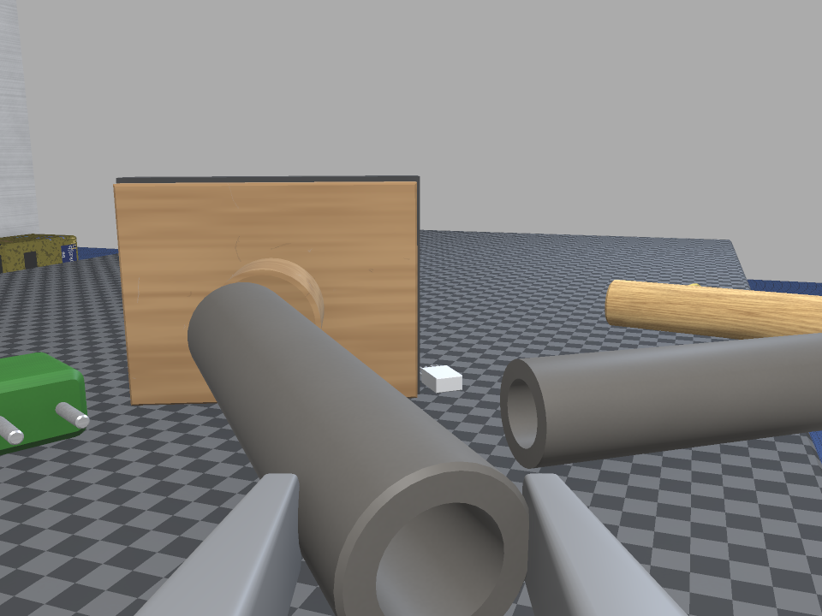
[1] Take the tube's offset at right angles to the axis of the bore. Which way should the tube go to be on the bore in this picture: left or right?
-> right
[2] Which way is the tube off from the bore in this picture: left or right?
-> left
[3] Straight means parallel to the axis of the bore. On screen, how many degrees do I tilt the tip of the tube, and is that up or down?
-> 2°, down
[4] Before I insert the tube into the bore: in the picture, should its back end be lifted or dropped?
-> Lifted
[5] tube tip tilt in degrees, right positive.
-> -20
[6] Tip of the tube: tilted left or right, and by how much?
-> Left by 20°
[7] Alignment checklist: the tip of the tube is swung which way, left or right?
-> left
